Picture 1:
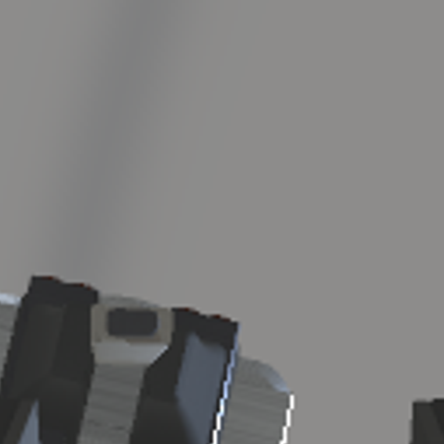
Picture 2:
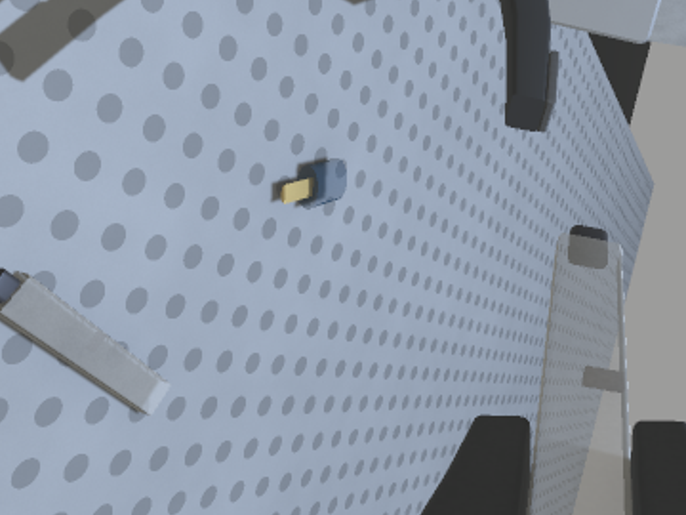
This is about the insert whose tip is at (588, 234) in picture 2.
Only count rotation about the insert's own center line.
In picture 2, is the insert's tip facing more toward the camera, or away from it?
away

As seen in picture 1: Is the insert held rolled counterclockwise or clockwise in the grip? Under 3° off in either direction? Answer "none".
counterclockwise

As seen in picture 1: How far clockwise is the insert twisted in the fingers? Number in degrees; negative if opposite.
-10.3
